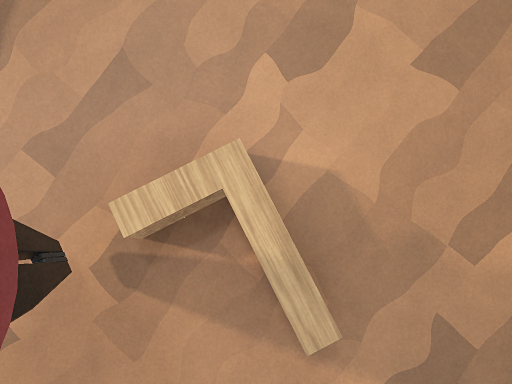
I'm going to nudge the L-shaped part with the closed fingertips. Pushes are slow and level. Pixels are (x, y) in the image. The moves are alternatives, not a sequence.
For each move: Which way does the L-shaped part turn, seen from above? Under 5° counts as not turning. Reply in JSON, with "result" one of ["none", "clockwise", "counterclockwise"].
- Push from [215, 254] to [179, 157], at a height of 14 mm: {"result": "clockwise"}
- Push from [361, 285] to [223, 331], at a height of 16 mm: {"result": "clockwise"}
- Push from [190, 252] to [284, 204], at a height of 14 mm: {"result": "none"}
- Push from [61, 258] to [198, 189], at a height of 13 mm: {"result": "clockwise"}
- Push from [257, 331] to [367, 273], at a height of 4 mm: {"result": "counterclockwise"}
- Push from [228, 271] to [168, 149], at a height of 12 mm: {"result": "clockwise"}
